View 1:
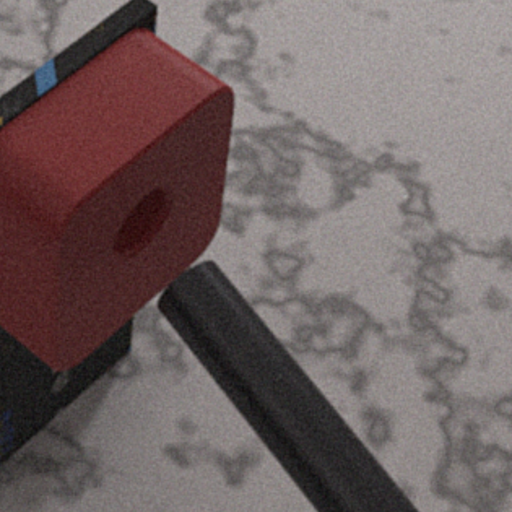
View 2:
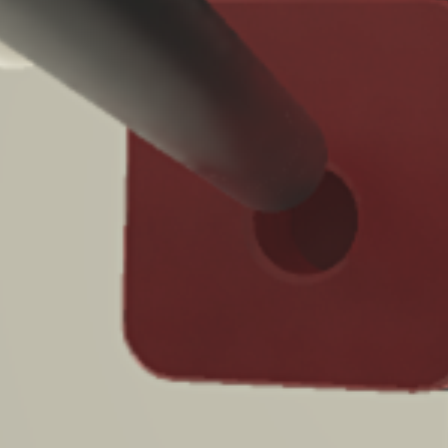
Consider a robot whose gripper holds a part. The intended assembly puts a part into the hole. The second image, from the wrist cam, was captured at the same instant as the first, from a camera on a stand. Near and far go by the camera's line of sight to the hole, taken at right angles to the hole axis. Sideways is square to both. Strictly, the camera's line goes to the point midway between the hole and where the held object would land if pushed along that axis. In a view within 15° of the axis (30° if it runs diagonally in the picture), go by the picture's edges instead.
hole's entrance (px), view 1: [143, 224]
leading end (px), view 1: [186, 285]
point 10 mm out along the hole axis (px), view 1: [184, 254]
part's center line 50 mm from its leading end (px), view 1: [359, 501]
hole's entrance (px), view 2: [301, 219]
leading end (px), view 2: [271, 156]
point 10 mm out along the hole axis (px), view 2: [271, 217]
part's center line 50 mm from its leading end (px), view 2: [171, 69]
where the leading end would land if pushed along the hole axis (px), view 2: [306, 161]
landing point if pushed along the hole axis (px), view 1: [140, 250]
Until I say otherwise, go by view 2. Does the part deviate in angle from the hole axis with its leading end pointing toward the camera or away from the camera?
away
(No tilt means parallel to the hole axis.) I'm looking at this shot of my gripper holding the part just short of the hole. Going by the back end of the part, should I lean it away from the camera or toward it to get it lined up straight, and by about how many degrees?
Away from the camera, 11°
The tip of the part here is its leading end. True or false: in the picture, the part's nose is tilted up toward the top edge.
False
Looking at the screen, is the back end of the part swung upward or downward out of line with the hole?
upward
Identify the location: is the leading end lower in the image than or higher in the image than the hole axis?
higher
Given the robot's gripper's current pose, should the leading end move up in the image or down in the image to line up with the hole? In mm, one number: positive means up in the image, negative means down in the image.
-8
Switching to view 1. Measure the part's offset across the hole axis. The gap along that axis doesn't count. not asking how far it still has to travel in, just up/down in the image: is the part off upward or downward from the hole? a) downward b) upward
a
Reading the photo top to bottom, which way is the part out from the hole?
Toward the bottom
